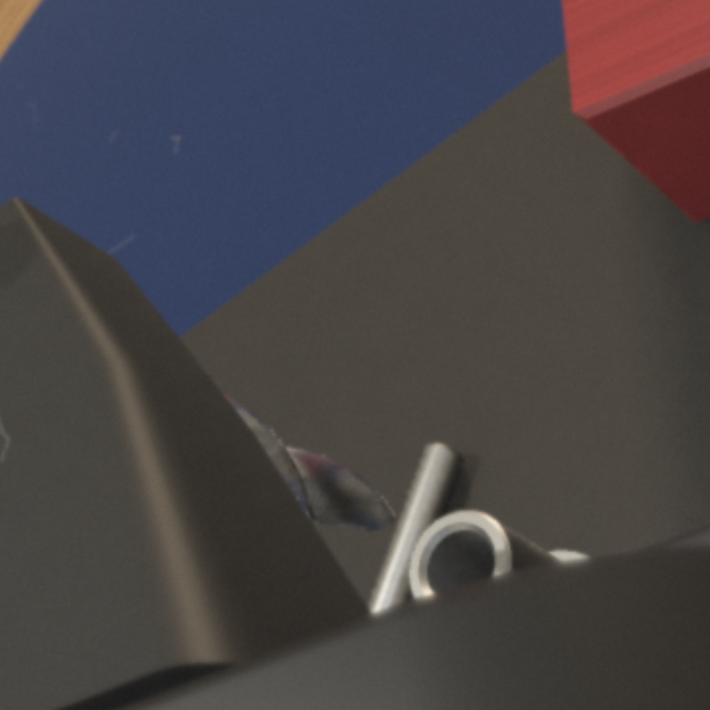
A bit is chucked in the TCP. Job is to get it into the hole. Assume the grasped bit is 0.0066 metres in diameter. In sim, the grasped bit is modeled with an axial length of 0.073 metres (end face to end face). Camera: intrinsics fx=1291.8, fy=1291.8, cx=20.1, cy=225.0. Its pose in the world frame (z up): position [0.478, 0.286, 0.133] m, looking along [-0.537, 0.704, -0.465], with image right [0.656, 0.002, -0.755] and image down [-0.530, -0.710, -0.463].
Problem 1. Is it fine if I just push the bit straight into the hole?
Yes. It's lined up and straight, so slide it straight in.

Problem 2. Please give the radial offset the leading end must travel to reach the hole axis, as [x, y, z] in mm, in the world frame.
[0.1, 0.0, 0.0]

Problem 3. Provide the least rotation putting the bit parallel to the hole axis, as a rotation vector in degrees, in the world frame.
[0, 0, 0]

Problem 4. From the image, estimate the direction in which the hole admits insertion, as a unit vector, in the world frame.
[0.00, 0.00, -1.00]
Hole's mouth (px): [456, 565]
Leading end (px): [369, 516]
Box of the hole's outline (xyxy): [423, 527, 490, 603]
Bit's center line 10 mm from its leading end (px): [307, 481]
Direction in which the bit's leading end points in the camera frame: [0.75, 0.47, 0.46]
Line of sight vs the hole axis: 39°
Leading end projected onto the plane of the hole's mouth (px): [455, 565]
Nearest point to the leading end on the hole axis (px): [370, 516]
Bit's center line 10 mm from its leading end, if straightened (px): [307, 481]
